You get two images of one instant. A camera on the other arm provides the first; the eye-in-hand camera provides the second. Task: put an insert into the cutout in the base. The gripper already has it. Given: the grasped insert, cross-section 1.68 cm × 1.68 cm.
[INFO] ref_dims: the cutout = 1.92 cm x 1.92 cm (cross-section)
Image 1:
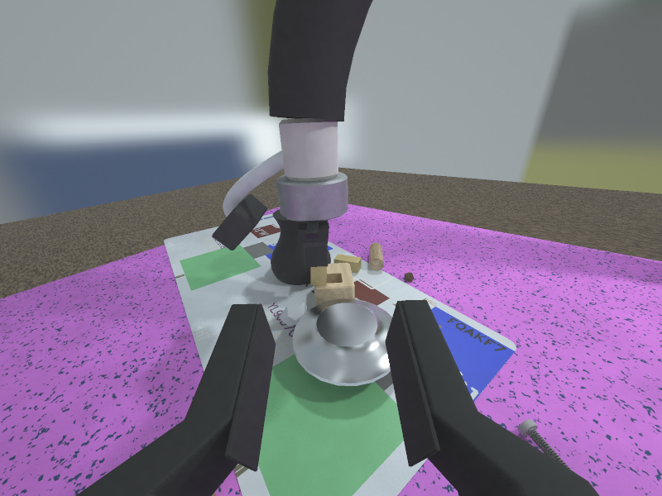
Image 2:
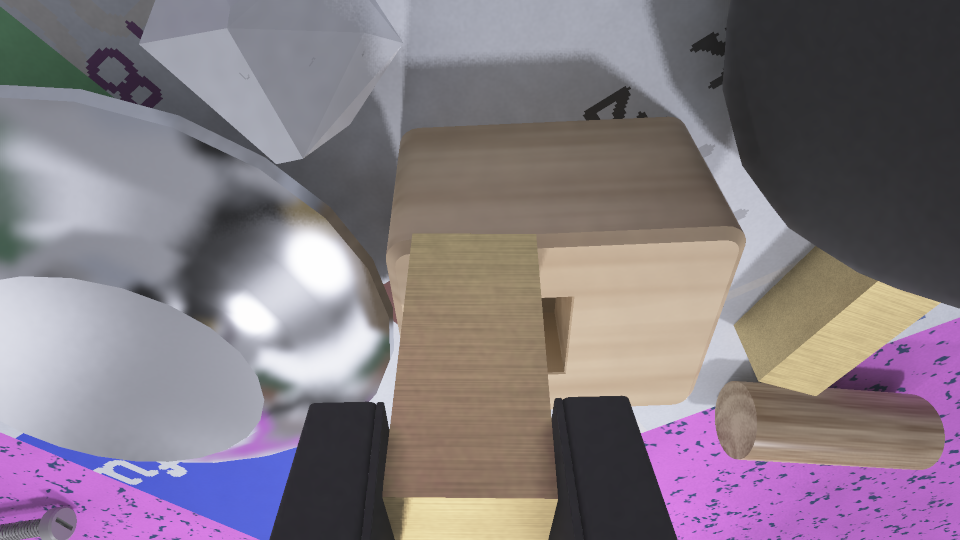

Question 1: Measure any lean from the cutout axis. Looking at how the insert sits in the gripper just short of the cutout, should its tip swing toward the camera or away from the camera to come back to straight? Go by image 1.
Its tip should swing 2° toward the camera.
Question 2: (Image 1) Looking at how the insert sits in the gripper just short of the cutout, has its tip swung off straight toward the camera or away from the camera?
Its tip has swung 2° away from the camera.
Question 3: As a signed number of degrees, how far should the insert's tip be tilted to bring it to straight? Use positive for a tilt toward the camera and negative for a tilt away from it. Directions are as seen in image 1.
+2°
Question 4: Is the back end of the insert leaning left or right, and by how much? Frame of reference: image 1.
Right, 4°
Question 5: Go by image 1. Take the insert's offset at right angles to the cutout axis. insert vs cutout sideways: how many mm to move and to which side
16 mm, right
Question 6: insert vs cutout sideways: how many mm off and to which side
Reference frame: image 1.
16 mm, left
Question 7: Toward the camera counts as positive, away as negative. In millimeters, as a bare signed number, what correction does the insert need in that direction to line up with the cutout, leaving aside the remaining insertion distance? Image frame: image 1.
-5
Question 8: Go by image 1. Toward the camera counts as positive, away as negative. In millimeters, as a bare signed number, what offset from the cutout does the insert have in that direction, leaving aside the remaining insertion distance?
5
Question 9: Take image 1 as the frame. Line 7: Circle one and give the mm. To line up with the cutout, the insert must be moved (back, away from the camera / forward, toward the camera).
Back, away from the camera, 5 mm
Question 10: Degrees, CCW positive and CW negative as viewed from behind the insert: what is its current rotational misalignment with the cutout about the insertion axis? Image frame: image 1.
-2°
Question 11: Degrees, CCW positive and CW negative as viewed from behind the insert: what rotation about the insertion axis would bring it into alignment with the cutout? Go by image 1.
2°
